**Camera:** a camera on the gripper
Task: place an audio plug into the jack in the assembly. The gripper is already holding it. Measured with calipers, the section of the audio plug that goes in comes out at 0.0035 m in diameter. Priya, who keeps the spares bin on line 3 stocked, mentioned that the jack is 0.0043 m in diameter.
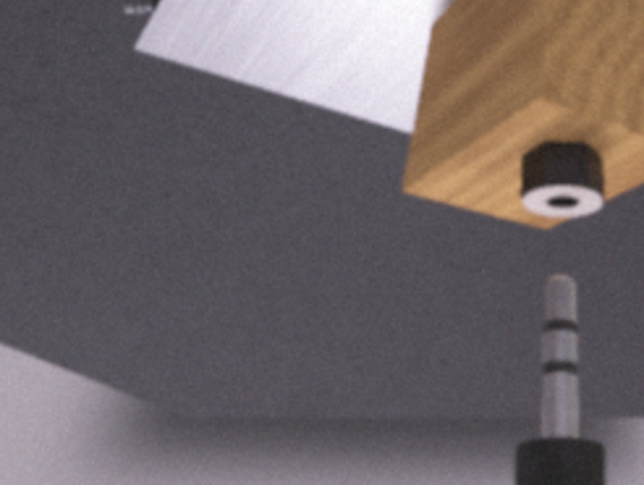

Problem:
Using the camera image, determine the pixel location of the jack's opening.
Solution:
(562, 201)

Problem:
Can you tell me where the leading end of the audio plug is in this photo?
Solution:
(560, 279)

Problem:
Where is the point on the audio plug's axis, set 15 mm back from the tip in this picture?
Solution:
(560, 462)

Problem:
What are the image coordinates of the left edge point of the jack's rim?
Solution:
(545, 201)

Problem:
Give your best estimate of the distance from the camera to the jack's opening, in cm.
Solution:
8.8 cm

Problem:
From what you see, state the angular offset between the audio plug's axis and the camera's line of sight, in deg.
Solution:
71°

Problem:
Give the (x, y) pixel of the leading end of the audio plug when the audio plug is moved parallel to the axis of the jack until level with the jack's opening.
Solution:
(560, 203)

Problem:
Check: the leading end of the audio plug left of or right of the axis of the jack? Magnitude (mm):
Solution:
Left, 0.3 mm

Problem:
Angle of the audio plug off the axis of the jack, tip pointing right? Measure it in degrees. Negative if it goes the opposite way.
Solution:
0
